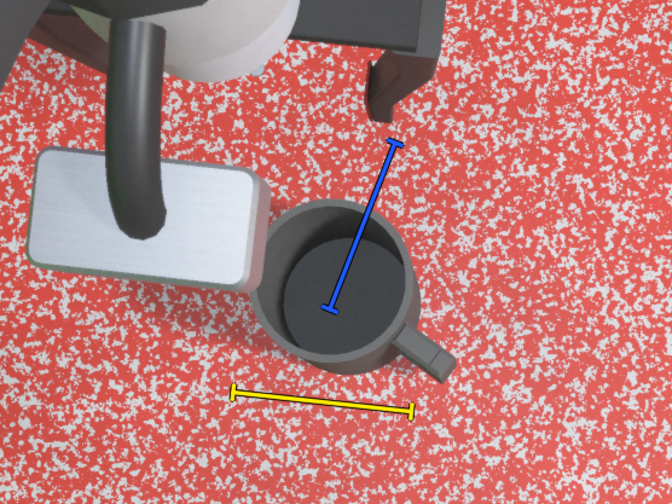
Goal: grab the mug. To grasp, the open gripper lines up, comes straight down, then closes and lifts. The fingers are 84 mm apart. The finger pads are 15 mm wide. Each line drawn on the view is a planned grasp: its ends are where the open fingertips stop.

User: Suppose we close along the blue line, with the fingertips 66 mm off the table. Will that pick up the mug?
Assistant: Yes
